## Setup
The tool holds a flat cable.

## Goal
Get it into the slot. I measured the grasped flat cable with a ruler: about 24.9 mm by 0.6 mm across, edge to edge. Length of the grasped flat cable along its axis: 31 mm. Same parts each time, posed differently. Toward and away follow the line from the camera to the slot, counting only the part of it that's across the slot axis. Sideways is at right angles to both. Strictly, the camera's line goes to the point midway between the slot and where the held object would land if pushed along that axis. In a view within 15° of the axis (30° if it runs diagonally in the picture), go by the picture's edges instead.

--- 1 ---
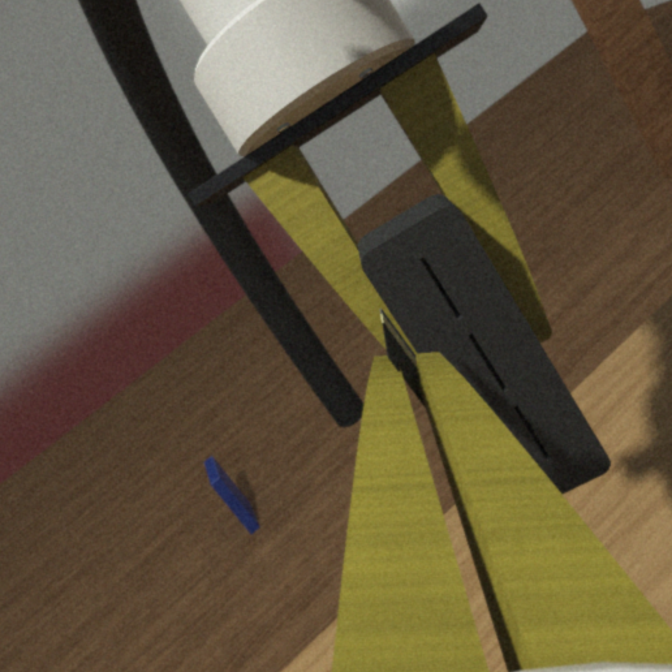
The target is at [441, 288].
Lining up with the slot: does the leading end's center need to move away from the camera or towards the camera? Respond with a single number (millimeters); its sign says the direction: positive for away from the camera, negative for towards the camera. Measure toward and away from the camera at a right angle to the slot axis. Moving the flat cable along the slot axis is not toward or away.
-4.0
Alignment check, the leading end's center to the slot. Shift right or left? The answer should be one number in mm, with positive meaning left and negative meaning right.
-18.2
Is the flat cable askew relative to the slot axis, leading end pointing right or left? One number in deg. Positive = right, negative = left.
2
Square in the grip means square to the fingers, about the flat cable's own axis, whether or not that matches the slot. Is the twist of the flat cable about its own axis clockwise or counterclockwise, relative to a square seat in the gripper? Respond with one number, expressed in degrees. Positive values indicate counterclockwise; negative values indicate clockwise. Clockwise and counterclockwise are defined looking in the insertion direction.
31
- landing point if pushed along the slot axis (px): [395, 317]
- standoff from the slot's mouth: 16.1 mm

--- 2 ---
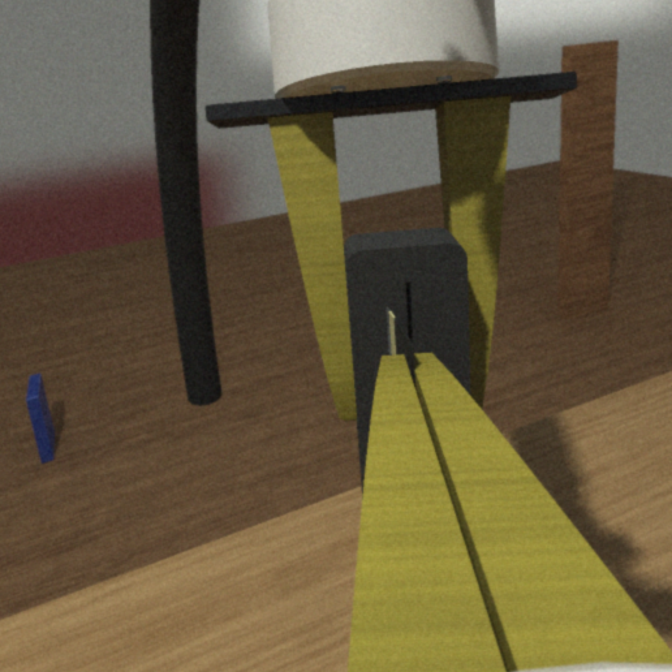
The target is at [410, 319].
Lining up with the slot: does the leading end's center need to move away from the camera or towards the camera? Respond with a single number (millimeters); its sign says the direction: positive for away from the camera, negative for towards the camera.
-4.4
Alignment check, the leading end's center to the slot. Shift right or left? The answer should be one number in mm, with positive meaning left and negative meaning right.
-8.7
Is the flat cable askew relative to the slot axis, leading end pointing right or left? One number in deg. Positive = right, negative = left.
-7
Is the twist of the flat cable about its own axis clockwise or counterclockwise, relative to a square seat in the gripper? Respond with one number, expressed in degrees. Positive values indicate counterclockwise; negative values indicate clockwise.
0
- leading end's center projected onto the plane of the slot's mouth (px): [388, 339]
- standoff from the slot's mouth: 3.0 mm

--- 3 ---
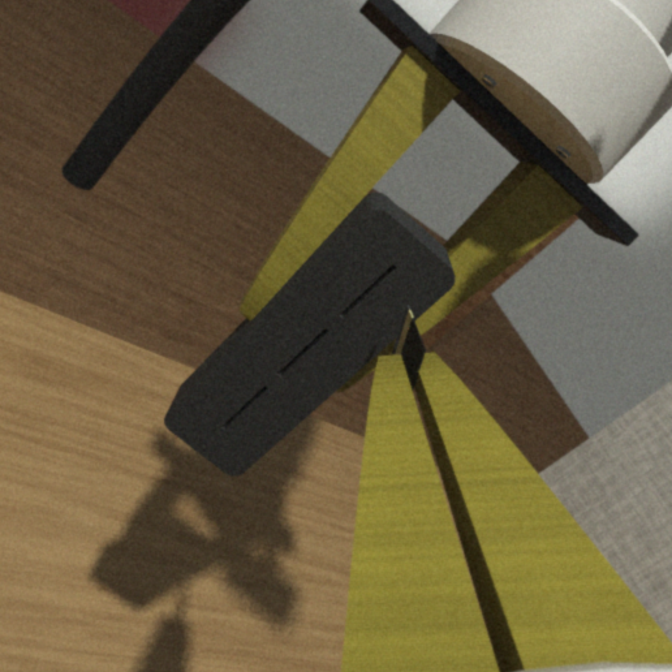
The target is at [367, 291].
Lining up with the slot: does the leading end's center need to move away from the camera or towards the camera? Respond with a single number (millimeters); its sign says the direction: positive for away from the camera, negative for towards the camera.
-12.3
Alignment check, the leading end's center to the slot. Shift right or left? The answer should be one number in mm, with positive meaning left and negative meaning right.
8.8
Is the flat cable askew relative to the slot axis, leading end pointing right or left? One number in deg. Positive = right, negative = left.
-5
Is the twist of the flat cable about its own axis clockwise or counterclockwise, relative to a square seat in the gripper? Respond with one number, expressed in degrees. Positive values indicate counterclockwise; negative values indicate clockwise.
-18
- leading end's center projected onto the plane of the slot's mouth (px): [395, 323]
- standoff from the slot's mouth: 10.3 mm

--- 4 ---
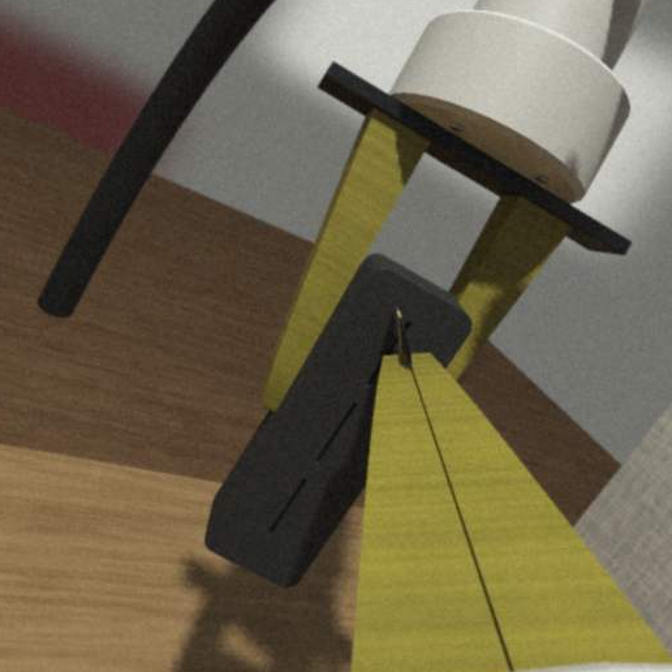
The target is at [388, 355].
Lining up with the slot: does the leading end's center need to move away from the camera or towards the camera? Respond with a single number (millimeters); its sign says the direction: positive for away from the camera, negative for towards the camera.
3.5
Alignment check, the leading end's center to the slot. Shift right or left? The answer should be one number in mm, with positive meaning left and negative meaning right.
4.5
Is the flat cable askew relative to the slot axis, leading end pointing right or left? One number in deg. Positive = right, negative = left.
2
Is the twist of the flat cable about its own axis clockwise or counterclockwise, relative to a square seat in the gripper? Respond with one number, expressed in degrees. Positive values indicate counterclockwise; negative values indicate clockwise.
0
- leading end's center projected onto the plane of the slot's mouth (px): [398, 341]
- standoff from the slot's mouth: 1.6 mm

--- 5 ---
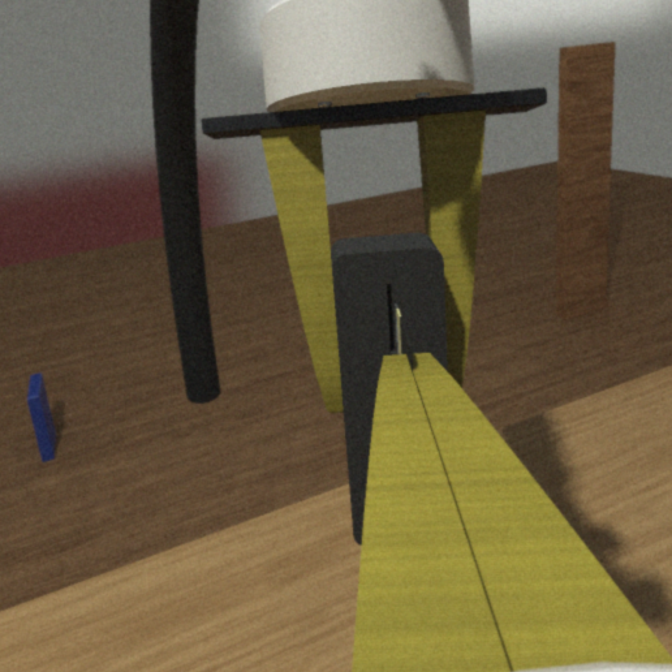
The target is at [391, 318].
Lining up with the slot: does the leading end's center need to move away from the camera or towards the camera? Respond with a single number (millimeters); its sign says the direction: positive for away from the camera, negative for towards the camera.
0.0
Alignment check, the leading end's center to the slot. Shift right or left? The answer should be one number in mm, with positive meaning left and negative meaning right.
0.0
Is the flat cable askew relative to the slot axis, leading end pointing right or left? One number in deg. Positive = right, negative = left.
0
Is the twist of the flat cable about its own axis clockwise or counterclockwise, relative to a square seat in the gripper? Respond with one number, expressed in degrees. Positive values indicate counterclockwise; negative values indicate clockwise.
0
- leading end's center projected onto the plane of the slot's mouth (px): [391, 318]
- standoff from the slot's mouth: 16.5 mm

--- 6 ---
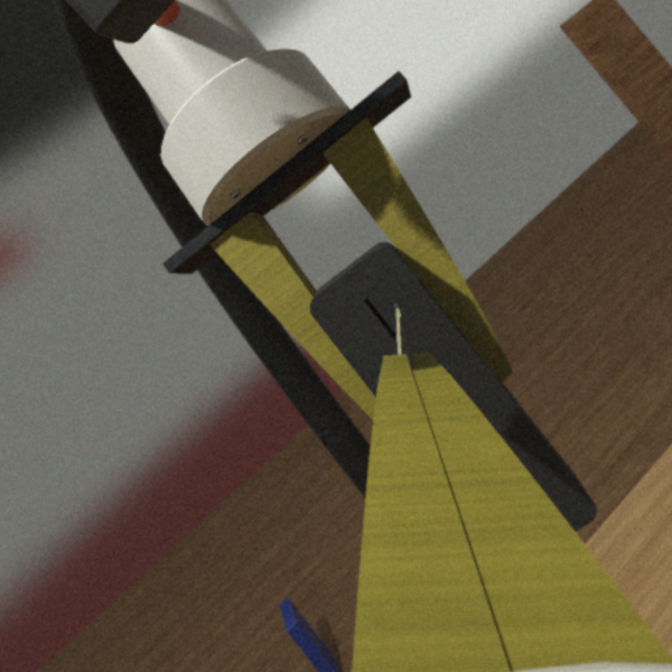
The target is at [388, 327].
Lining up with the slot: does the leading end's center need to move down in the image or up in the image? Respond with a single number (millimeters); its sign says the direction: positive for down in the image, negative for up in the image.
1.4
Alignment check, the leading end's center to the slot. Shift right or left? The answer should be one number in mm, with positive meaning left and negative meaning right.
2.7
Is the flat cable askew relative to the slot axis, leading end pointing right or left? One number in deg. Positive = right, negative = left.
-6
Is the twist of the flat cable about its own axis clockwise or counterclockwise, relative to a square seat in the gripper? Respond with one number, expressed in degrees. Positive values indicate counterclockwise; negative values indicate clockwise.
0
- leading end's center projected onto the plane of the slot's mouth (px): [396, 324]
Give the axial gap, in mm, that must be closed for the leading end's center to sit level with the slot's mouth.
Can't tell exactly when looking along the axis: probably 15 to 37 mm. A look from the side would help.
